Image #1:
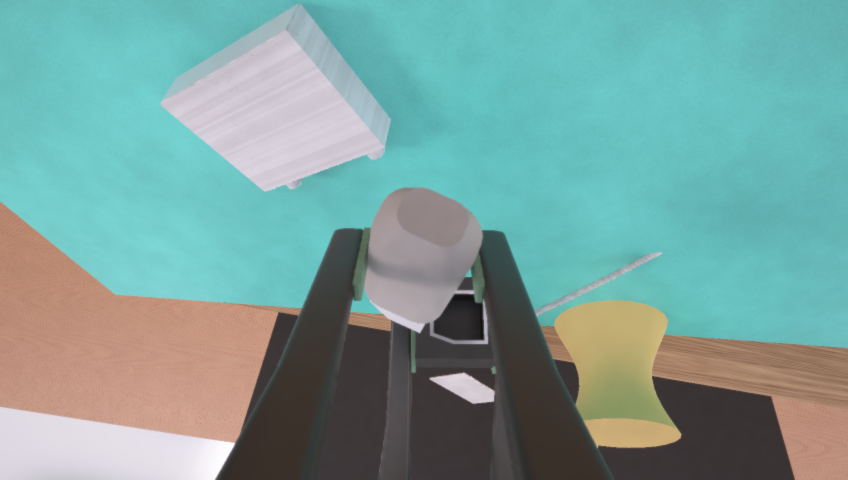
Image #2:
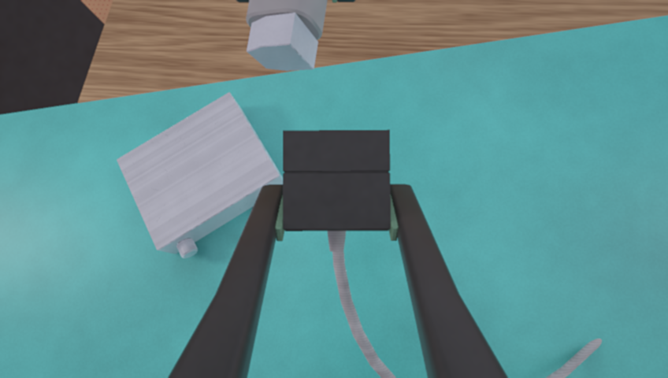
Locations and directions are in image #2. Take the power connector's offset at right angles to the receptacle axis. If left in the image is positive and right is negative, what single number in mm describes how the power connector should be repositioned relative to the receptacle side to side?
-15.5 mm

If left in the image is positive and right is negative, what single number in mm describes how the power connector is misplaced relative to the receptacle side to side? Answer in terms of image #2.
+15.5 mm

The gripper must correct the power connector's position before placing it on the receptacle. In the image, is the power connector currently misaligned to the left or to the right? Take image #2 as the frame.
To the left

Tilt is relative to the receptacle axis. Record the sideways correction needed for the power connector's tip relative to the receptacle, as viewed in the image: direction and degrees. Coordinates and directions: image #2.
Right, 8.8°

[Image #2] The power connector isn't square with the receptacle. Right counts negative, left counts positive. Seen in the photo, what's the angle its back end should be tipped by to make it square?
8.8°

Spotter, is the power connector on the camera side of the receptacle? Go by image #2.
No

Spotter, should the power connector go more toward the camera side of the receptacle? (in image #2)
Yes

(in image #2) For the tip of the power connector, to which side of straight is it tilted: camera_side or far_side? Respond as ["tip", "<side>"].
["tip", "camera_side"]
